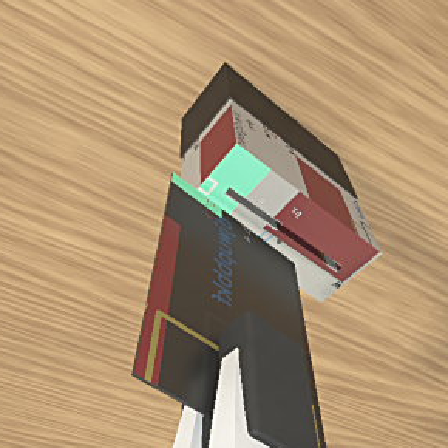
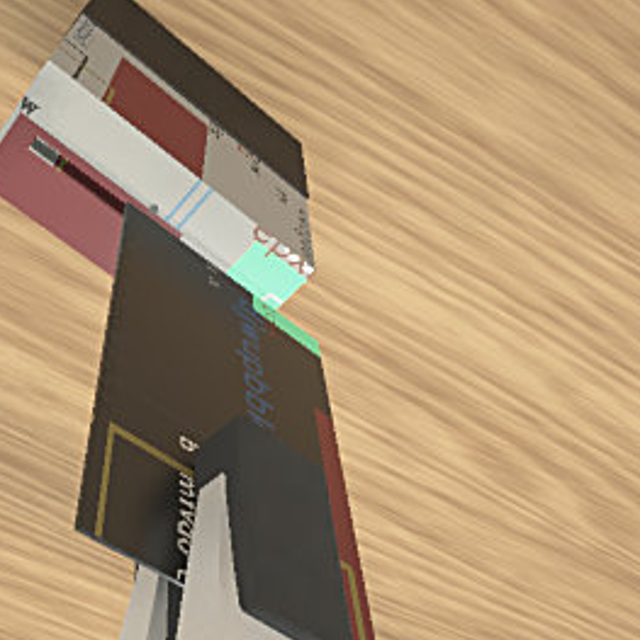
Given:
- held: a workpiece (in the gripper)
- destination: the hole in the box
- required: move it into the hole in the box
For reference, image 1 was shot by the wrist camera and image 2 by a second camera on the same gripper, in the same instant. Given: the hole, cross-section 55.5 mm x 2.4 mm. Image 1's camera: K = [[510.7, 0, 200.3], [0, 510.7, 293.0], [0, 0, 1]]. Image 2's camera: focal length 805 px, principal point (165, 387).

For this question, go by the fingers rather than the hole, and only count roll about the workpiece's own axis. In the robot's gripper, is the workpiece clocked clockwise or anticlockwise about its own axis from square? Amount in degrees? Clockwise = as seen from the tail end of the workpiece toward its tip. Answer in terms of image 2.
2° anticlockwise

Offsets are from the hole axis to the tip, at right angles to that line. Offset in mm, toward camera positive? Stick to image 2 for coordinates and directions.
-7 mm

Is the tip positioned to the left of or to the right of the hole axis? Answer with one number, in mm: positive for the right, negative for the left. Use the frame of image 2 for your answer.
20

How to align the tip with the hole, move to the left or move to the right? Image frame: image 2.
left

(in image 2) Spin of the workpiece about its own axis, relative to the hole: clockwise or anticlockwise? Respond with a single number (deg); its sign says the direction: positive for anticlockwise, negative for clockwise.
-1

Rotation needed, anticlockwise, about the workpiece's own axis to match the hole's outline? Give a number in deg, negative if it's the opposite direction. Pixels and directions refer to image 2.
1

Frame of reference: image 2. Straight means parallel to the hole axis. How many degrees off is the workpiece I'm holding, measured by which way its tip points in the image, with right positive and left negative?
-3°

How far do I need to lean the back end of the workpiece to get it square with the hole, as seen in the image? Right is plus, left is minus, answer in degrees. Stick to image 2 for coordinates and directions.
-3°
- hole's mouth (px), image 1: (287, 233)
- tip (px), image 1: (236, 220)
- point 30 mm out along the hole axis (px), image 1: (300, 287)
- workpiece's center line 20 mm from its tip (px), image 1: (237, 254)
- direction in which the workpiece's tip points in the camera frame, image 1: [0.04, -0.62, 0.78]
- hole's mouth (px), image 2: (141, 223)
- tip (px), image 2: (227, 276)
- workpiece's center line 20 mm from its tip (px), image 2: (229, 329)
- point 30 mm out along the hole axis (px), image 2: (123, 293)
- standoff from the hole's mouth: 5 mm
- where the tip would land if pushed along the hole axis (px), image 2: (227, 263)
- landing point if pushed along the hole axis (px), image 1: (235, 212)

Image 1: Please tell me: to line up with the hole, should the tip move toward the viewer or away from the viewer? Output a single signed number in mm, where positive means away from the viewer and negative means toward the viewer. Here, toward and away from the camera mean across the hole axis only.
13

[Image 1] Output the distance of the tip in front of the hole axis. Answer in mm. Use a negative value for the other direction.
13
